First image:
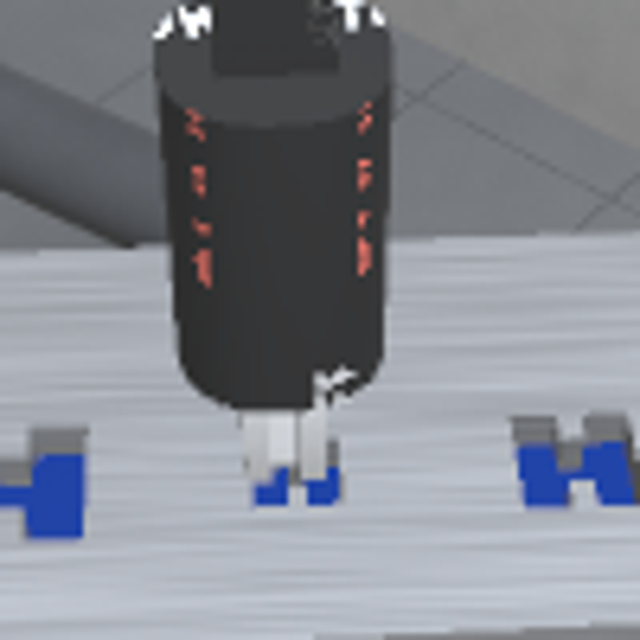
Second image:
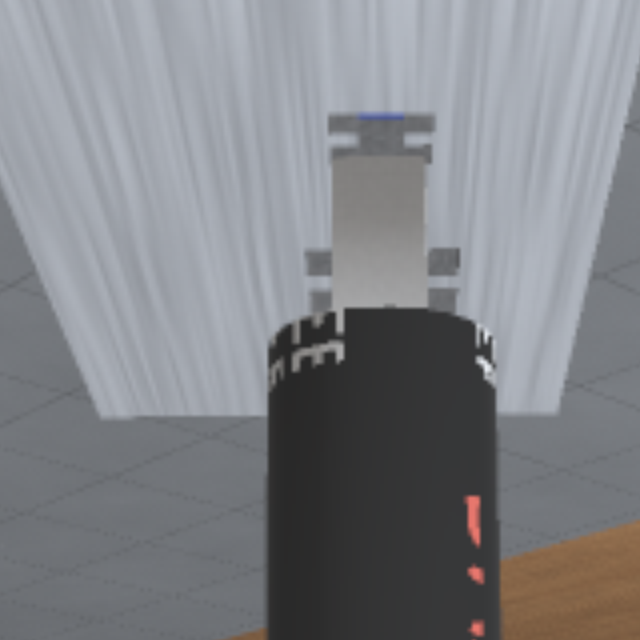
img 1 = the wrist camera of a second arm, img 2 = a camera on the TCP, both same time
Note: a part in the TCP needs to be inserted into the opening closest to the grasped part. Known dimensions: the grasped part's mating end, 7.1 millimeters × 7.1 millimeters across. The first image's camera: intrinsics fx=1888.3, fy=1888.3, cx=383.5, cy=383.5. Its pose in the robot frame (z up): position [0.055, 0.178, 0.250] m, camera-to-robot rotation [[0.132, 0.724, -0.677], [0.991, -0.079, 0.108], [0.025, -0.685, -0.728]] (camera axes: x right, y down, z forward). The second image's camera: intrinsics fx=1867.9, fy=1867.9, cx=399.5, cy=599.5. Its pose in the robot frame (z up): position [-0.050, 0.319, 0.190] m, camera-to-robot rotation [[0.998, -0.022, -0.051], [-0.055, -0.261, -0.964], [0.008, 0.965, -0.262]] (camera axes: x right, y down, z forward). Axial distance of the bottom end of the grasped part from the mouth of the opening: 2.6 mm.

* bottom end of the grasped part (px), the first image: (282, 453)
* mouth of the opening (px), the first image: (296, 471)
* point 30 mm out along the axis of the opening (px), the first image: (293, 228)
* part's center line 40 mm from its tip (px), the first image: (275, 105)
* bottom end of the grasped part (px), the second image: (381, 177)
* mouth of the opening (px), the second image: (380, 140)
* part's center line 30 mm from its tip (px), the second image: (383, 544)
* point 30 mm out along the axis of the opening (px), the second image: (382, 506)
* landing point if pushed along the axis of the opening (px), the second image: (381, 147)
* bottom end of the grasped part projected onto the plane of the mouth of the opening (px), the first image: (283, 472)
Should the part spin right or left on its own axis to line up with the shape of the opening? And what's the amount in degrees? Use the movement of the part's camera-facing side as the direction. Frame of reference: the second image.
right, 2 degrees
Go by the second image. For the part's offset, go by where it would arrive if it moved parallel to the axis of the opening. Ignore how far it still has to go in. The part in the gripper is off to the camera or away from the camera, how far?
Away from the camera, 1 mm.
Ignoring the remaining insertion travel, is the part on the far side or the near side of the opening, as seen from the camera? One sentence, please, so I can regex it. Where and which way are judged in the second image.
It is on the far side.
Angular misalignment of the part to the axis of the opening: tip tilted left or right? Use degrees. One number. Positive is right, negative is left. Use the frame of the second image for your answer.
0
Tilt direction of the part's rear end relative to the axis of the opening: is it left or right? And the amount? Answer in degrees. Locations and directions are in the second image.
0 degrees
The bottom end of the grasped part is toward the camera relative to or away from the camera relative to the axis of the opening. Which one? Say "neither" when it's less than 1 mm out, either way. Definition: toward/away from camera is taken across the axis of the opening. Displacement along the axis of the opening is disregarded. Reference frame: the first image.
neither
